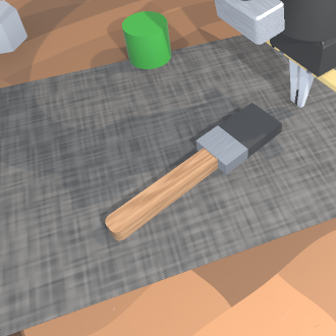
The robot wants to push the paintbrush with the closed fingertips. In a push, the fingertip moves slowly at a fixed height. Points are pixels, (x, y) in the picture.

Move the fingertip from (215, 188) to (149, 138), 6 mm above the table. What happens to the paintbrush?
It slides, and turns clockwise by about 45° (seen from above).
